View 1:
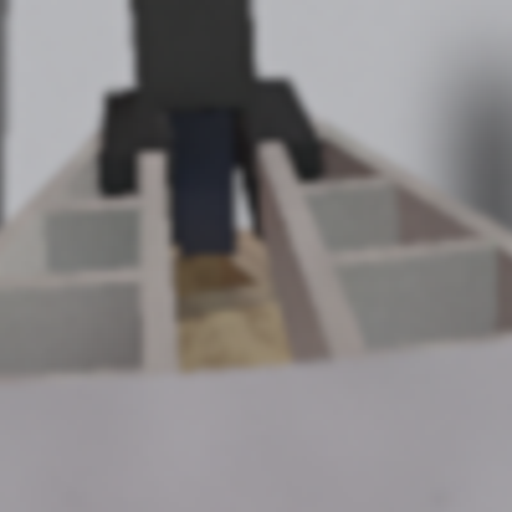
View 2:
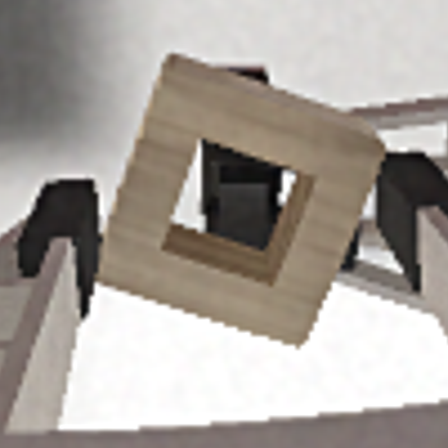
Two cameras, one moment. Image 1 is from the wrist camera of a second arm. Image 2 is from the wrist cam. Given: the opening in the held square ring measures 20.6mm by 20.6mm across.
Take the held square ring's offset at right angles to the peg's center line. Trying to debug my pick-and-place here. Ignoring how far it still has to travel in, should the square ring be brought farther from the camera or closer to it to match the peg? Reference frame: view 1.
Closer
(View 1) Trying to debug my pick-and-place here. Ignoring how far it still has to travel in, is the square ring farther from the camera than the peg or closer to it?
Farther
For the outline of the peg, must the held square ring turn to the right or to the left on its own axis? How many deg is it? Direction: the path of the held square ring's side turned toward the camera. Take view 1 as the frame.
left, 19°
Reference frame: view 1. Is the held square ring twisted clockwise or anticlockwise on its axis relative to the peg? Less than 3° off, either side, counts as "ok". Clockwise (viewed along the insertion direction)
clockwise
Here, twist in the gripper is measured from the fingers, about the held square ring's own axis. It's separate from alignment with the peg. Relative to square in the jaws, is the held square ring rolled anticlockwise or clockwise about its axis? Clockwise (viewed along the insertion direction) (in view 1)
clockwise
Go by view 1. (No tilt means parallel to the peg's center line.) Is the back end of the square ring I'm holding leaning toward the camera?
Yes.
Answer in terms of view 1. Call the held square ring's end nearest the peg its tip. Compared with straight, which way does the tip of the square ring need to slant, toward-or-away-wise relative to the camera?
Toward the camera
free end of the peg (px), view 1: (208, 246)
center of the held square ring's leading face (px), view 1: (174, 275)
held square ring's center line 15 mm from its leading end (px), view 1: (180, 366)
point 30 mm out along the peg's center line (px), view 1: (217, 424)
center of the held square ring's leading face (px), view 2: (233, 185)
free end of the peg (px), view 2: (242, 206)
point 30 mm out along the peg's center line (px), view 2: (244, 256)
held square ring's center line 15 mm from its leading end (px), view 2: (237, 208)
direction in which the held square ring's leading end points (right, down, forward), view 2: [0.07, -0.15, 0.99]
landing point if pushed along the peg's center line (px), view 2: (232, 178)
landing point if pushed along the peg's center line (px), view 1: (172, 243)
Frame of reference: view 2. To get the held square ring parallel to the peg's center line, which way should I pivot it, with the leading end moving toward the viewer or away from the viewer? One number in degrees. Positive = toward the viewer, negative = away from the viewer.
-1
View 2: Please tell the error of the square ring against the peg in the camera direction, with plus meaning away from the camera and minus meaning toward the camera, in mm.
-6 mm
